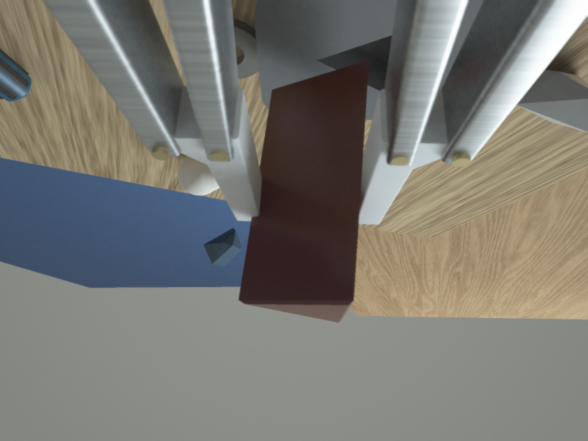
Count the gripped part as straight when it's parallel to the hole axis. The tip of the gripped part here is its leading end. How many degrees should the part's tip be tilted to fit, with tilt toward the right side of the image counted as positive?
-3°
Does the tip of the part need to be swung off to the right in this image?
No.
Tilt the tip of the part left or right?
Left
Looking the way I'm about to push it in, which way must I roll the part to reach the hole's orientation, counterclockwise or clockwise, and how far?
Clockwise, 2°.
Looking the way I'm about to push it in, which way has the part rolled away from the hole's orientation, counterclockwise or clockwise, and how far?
Counterclockwise, 2°.
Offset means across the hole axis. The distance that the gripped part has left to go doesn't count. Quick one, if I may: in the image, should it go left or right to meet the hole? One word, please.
right
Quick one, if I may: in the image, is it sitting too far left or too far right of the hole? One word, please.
left
